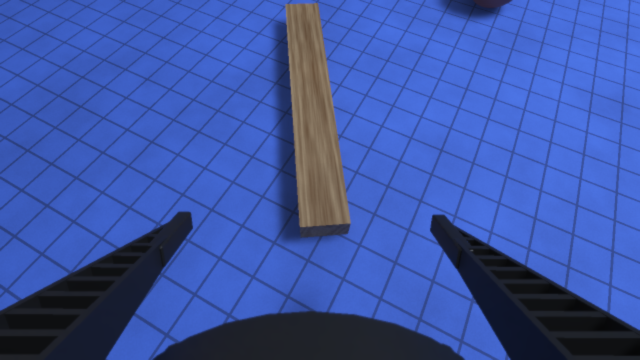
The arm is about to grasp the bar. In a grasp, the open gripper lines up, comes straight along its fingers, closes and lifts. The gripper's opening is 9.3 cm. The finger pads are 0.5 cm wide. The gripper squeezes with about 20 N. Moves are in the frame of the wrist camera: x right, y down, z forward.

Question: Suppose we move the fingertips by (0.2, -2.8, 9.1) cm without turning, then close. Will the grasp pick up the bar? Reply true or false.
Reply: true

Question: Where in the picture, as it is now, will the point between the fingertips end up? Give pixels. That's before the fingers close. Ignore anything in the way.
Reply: (318, 162)

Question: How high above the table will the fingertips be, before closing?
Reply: 0.6 cm
